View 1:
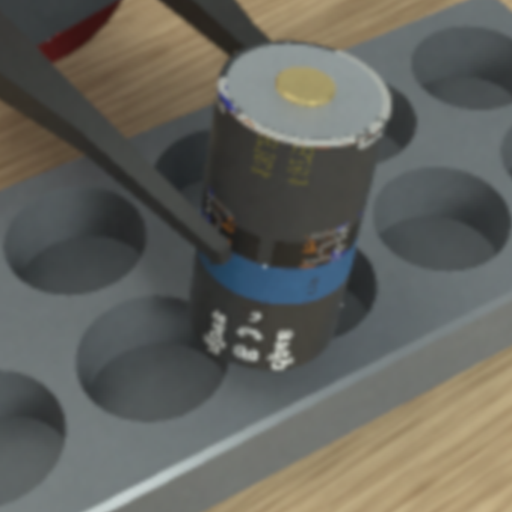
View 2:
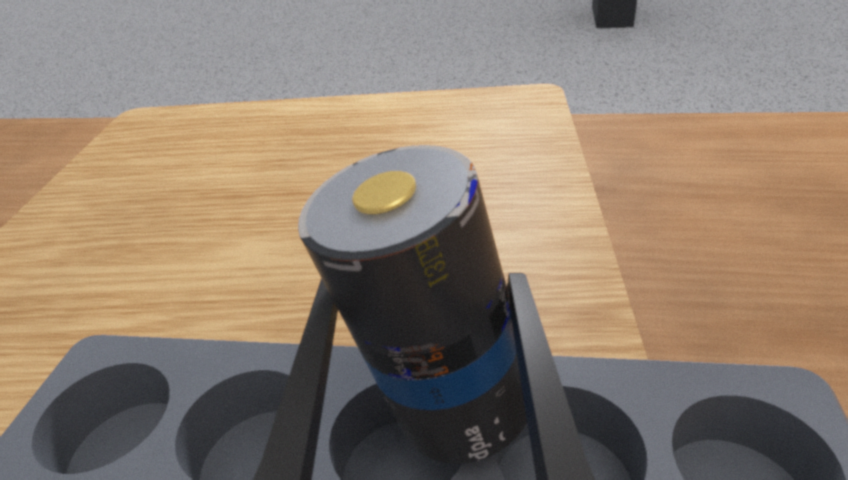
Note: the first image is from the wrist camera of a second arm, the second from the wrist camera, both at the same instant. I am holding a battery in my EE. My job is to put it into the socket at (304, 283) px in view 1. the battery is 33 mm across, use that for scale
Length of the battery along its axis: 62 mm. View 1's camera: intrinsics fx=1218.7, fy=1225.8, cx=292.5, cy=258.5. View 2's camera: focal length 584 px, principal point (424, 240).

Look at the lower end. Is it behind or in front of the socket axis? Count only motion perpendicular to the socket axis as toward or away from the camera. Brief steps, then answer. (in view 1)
View 1: lower end at (261, 315), socket at (304, 283)
View 2: lower end at (464, 400), socket at (399, 434)
Let g be the gap along the axis, d the offset away from view 1's camera, and s the offset to the right in view 1
s ≈ -9.5 mm
In view 1 it looks -7.3 mm out along the axis: 0.62 g + 0.78 d + 0.02 s = -7.3
In view 2 it looks 4.3 mm out along the axis: 0.57 g - 0.51 d + 0.64 s = 4.3
Solving: g = 5.9 mm, d = -13.8 mm
Final answer: in front
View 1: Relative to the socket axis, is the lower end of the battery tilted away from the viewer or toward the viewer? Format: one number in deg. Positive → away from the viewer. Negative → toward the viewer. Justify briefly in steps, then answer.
If it were straight, the battery would be seen about 37° from end-on
It's seen about 45° from end-on
Its tail end leans 45 - 37 = 8° away from the viewer, so its lower end points toward the viewer
Final answer: -8
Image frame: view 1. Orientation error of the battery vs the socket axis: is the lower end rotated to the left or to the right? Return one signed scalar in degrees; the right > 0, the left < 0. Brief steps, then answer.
Lower end at (261, 315)
50 mm back along its center line: (296, 135)
If it were straight, that would be at (260, 155)
The difference has a component of 35.4 px to the right
At about 5.22 px/mm, that's 35.4 / 5.22 = 6.8 mm
Its tail end leans asin(6.8 / 50) = 8° that way, so its lower end points to the left
Final answer: -8
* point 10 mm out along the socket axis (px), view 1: (305, 255)
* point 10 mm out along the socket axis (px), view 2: (394, 409)
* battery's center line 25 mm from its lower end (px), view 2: (437, 330)
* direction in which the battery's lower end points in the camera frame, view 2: [0.27, 0.75, 0.60]
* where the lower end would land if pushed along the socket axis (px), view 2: (465, 415)
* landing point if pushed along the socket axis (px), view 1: (261, 331)
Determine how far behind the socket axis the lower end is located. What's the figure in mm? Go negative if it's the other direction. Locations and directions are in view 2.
2.8
